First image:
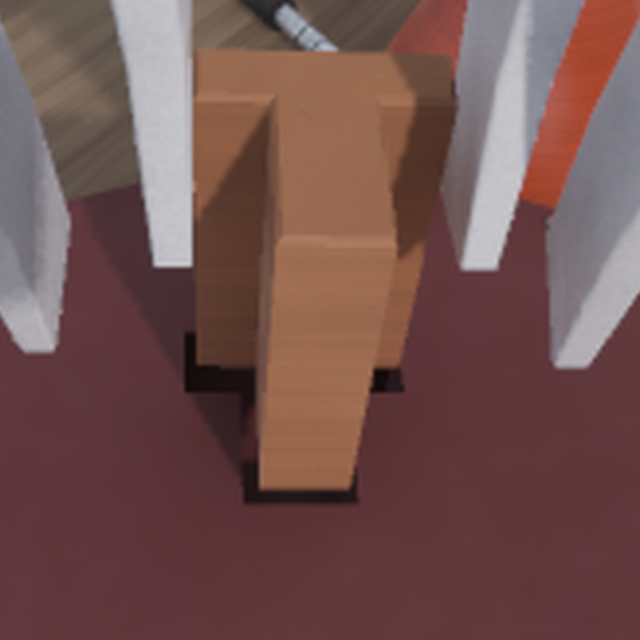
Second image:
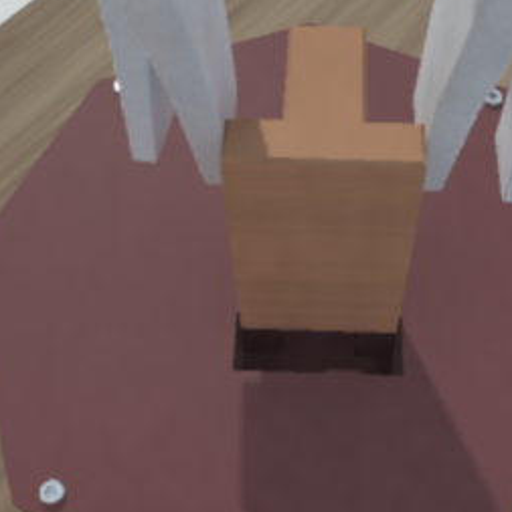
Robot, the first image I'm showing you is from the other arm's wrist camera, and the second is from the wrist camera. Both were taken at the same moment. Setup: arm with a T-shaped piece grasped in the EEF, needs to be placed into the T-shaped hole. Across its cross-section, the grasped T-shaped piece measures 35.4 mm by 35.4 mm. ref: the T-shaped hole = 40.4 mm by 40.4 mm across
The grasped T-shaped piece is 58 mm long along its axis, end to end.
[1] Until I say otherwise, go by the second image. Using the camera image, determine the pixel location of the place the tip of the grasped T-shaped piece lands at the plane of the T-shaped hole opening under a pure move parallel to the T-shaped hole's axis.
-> (320,282)
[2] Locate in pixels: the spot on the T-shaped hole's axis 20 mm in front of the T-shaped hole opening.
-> (321,257)
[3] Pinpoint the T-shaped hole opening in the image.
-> (320,297)
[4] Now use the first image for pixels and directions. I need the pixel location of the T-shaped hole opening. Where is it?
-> (295,413)
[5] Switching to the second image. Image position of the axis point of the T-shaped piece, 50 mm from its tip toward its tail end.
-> (324,121)
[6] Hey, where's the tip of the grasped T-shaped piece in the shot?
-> (320,268)
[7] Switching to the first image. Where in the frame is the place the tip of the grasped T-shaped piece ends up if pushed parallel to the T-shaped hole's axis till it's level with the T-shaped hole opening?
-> (297,430)
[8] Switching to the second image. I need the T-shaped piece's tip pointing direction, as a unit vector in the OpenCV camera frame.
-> [0.00, 0.54, 0.84]
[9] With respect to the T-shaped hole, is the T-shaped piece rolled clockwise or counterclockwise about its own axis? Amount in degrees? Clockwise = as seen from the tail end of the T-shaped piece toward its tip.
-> 0°
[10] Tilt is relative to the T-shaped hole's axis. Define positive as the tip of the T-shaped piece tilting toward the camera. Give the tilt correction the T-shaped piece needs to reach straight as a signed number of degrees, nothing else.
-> -5
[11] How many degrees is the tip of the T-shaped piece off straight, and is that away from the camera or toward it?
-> 5°, toward the camera
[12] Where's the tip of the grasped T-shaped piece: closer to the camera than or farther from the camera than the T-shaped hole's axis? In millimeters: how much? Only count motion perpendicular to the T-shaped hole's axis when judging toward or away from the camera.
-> Farther, 4.1 mm
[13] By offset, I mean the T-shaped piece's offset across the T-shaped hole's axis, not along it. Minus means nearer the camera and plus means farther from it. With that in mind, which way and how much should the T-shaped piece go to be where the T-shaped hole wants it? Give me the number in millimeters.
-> -4.1 mm
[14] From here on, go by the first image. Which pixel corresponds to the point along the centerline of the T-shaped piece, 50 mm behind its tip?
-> (324,187)
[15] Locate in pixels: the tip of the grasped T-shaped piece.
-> (299,403)
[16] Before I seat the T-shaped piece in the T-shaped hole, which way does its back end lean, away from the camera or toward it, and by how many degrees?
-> Toward the camera, by 5 degrees.
